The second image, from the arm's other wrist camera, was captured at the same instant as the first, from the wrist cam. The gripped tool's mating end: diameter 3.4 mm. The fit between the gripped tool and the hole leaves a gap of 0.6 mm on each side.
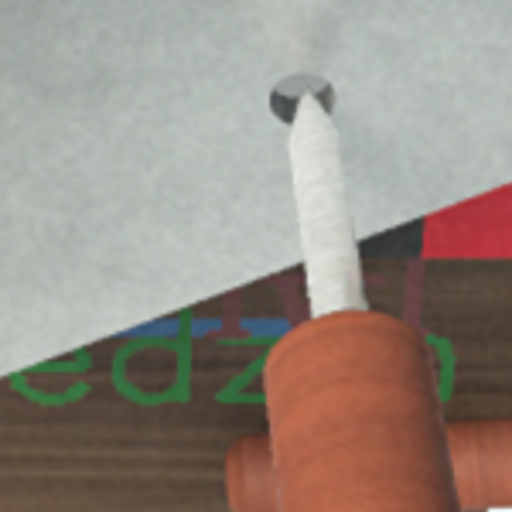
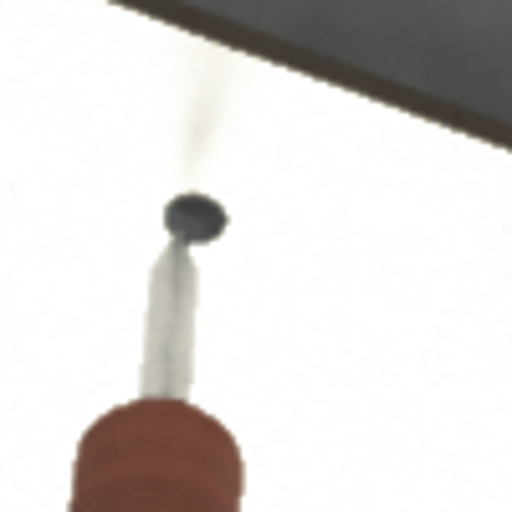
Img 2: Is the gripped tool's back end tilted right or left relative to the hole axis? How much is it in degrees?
right, 2 degrees
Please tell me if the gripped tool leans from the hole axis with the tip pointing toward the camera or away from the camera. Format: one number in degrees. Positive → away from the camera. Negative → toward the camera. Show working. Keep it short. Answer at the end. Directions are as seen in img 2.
If it were straight, the gripped tool would be seen about 38° from end-on
It's seen about 33° from end-on
Its back end leans 38 - 33 = 5° toward the camera, so its tip points away from the camera
So: 5
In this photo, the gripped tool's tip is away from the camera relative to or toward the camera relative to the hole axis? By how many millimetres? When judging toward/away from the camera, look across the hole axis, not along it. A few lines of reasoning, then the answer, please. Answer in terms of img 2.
Img 2: tip at (177, 232), hole at (194, 218)
Img 1: tip at (306, 89), hole at (302, 99)
Let g be the gap along the axis, d the offset away from img 2's camera, and s the offset to the right in img 2
s ≈ -1.0 mm
In img 2 it looks 1.0 mm out along the axis: 0.61 g + 0.79 d = 1.0
In img 1 it looks -0.7 mm out along the axis: 0.61 g - 0.66 d + 0.44 s = -0.7
Solving: g = 0.5 mm, d = 0.9 mm
So: away, 0.9 mm
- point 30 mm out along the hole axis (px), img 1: (340, 413)
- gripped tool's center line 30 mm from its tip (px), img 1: (358, 434)
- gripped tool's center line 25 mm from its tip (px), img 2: (159, 465)
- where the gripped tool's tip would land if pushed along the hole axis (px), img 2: (178, 227)
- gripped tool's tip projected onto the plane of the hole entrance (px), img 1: (305, 84)
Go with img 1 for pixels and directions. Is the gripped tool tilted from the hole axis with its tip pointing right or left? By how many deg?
left, 1 degree
